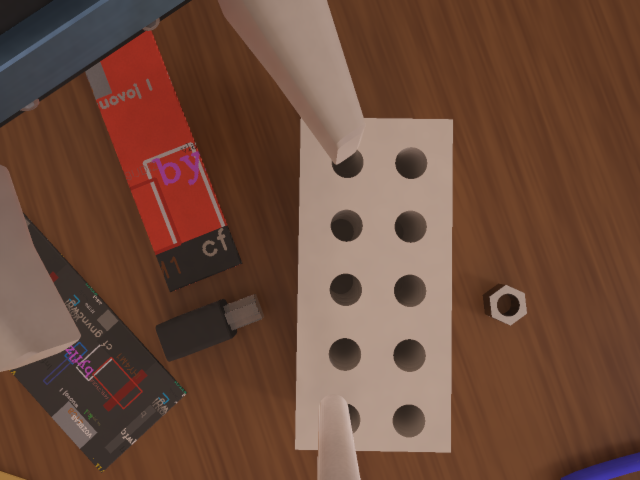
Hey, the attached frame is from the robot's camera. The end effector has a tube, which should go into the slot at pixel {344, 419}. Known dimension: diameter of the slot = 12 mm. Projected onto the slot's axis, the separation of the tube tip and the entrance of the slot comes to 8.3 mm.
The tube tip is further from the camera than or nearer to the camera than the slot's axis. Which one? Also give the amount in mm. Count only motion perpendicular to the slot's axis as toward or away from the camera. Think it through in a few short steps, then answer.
Tip at x=333, y=407, slot at x=344, y=419
Gap along the axis ≈ 8.3 mm
Pushed straight in, it lands at x=332, y=399
Its miss has a component of 21.5 px nearer to the camera
Scale that way ≈ 2.77 px/mm
Offset = 21.5 / 2.77 = 7.8 mm
So: 7.8 mm nearer
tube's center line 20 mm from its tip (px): x=335, y=433
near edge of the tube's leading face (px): x=332, y=394
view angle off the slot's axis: 22°
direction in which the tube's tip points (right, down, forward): [0.00, 0.03, 1.00]
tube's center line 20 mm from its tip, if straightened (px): x=335, y=433
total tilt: 0°
